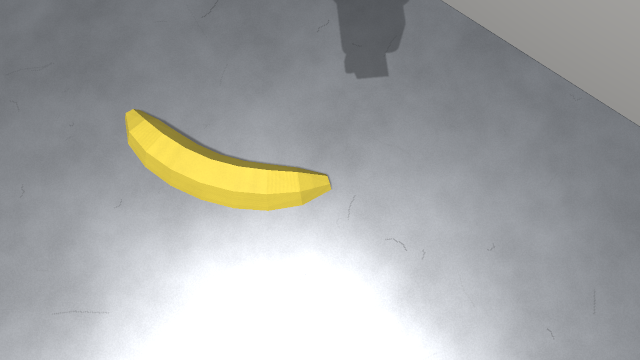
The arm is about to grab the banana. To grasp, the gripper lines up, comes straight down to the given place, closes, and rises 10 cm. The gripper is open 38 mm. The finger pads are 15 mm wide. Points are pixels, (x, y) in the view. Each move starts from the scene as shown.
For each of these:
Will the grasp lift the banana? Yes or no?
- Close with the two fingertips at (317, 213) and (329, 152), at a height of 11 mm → No
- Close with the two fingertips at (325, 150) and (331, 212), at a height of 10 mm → No
